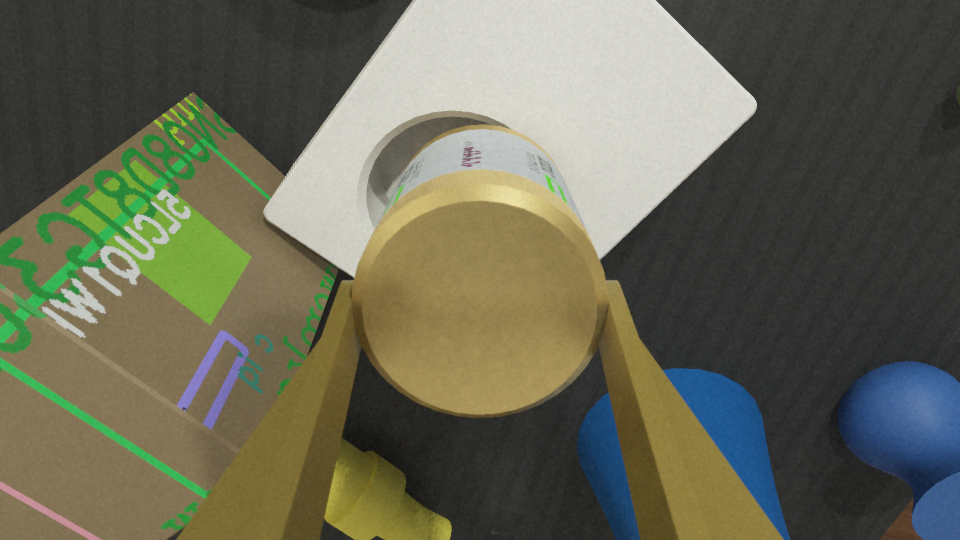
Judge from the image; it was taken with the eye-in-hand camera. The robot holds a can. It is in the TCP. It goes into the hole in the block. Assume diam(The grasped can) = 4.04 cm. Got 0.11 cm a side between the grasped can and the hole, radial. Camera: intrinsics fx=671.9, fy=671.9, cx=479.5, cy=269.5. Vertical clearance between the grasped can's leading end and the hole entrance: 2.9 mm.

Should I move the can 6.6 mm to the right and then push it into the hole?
Not yet. That move goes the wrong way. Swing the can's back end 9 deg further from the camera, pivoting on its leading end. Move the can 6.6 mm to the left. Then guide it straight in.
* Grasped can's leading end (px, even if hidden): (482, 209)
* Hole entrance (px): (454, 206)
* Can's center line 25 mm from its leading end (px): (481, 244)
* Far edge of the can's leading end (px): (478, 281)
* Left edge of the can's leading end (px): (404, 206)
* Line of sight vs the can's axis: 16 deg
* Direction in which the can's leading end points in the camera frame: [0.01, -0.36, 0.93]
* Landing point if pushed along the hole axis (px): (482, 204)
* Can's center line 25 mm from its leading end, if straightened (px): (482, 262)
